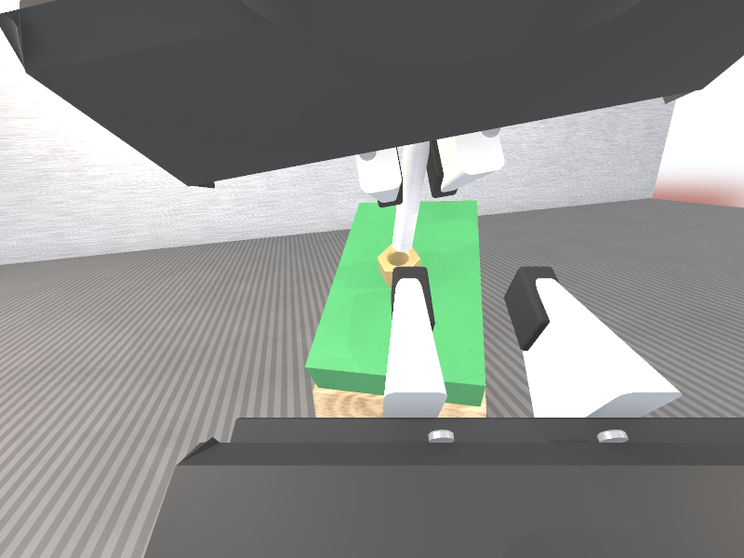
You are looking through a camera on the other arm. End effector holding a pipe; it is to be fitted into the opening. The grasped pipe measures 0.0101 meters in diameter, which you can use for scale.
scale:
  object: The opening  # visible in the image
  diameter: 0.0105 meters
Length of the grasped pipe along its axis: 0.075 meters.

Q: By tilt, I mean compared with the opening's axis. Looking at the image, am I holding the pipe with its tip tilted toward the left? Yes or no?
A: Yes
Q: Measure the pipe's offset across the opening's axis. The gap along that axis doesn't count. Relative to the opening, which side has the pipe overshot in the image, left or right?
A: Right
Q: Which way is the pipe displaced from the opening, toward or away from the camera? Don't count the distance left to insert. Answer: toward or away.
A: away
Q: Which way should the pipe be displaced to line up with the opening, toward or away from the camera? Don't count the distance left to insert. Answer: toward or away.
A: toward
